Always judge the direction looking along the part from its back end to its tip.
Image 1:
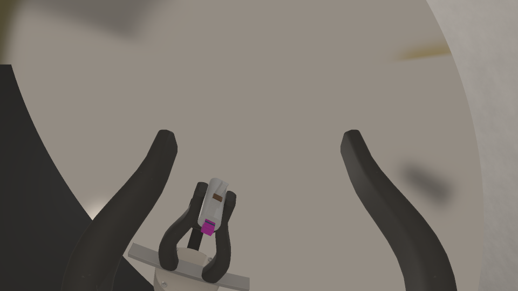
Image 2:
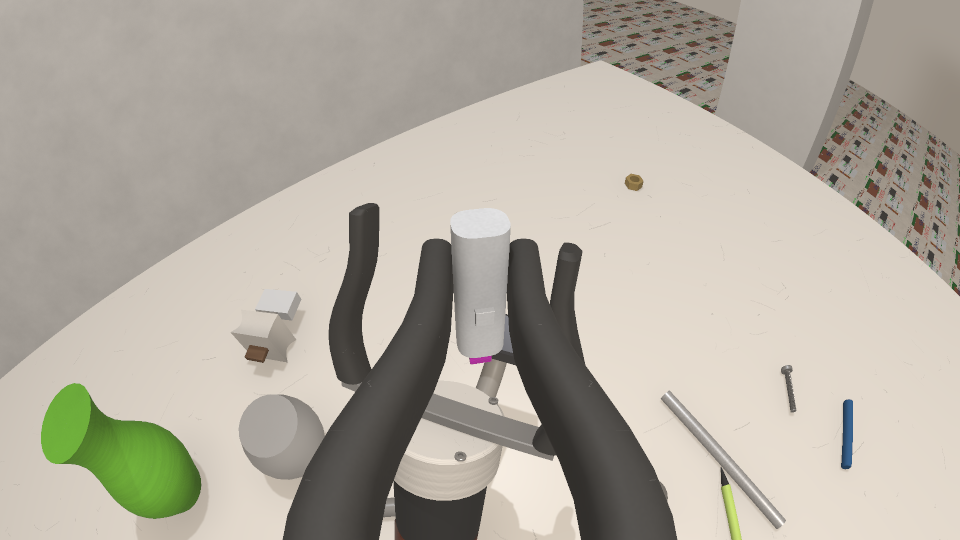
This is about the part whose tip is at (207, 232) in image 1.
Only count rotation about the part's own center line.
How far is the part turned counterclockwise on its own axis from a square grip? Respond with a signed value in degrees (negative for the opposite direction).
10.7
